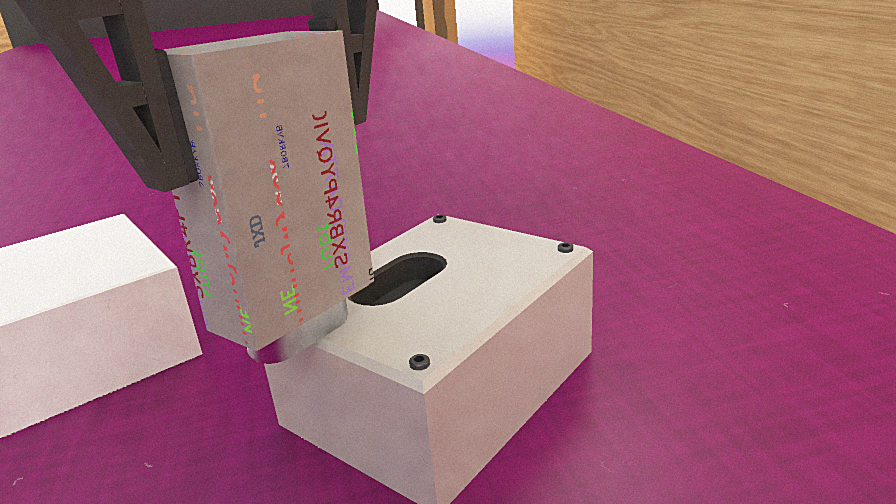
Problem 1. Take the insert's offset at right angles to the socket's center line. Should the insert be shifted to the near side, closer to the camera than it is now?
No

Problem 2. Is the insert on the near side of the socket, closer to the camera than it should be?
Yes

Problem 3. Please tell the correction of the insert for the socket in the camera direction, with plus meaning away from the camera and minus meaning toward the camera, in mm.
+21 mm

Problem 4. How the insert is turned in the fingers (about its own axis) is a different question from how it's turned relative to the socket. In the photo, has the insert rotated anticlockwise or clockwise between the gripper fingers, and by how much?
It has rotated 2° anticlockwise between the fingers.

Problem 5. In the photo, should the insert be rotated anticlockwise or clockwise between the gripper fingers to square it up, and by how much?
It should be rotated 2° clockwise between the fingers.

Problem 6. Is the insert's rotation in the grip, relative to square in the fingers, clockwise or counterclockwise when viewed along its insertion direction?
Counterclockwise

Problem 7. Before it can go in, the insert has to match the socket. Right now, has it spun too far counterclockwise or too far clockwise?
counterclockwise

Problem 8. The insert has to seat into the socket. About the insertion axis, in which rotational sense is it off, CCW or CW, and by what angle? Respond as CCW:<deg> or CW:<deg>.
CCW:2

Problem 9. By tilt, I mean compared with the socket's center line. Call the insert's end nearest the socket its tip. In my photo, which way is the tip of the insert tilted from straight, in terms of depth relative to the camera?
Toward the camera

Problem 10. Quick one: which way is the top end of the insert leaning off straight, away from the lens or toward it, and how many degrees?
Away from the lens, 2°

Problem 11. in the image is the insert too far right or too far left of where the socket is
too far left

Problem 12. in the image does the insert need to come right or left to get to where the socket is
right

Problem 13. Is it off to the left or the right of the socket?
left
